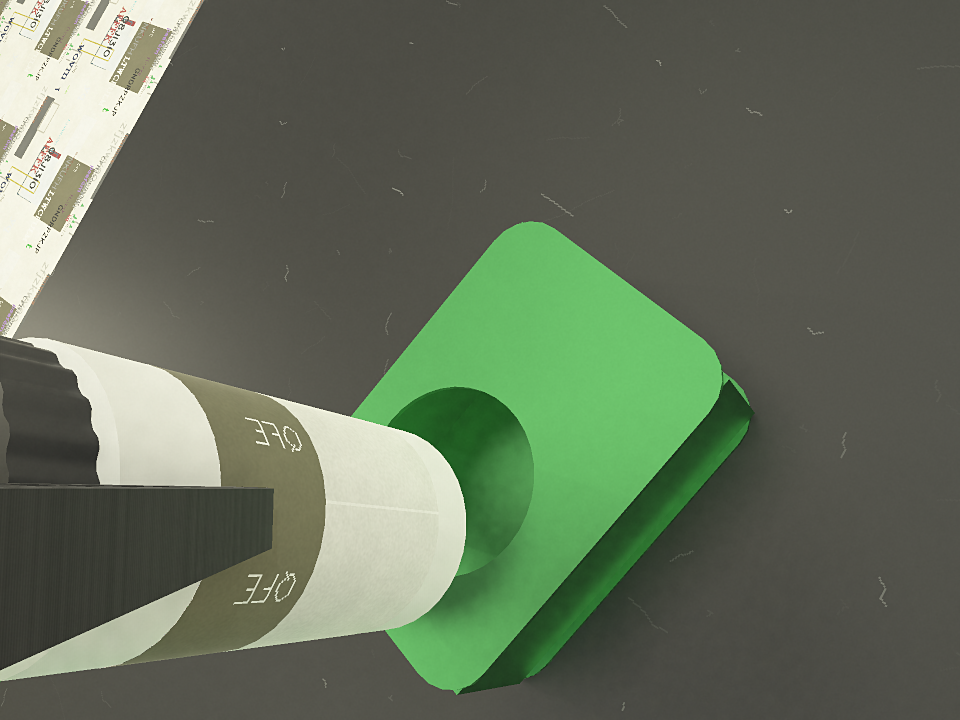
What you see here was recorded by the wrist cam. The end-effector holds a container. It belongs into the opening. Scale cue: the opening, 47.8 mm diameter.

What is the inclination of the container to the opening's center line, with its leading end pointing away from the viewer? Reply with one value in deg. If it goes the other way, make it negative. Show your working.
If it were straight, the container would be seen about 33° from end-on
It's seen about 33° from end-on
Its rear end leans 33 - 33 = 0°
So: 0
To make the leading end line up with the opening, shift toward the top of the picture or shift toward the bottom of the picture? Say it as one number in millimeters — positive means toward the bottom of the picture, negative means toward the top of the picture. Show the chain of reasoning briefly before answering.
Leading end at (383, 527), opening at (446, 479)
Gap along the axis ≈ 12.9 mm
Pushed straight in, it lands at (411, 531)
Its miss has a component of 59.2 px toward the bottom of the picture
Scale that way ≈ 4.05 px/mm
Offset = 59.2 / 4.05 = 14.6 mm
So: -14.6
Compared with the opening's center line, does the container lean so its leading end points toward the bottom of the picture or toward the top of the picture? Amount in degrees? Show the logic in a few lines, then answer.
Leading end at (383, 527)
30 mm back along its center line: (304, 522)
If it were straight, that would be at (305, 514)
The difference has a component of 7.9 px toward the bottom of the picture
At about 4.96 px/mm, that's 7.9 / 4.96 = 1.6 mm
Its rear end leans asin(1.6 / 30) = 3° that way, so its leading end points toward the top of the picture
So: 3° up
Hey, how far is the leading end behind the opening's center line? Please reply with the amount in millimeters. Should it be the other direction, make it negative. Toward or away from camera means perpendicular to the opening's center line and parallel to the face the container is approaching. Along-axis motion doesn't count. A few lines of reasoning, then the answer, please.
Leading end at (383, 527), opening at (446, 479)
Gap along the axis ≈ 12.9 mm
Pushed straight in, it lands at (411, 531)
Its miss has a component of 22.2 px away from the viewer
Scale that way ≈ 3.43 px/mm
Offset = 22.2 / 3.43 = 6.5 mm
So: 6.5
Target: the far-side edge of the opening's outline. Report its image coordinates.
(369, 463)
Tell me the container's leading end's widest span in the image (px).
182
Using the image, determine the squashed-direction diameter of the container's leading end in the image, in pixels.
150
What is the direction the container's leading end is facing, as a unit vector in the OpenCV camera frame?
[0.44, 0.21, 0.87]
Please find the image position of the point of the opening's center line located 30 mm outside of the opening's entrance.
(381, 460)
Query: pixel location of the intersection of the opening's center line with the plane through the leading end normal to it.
(420, 471)
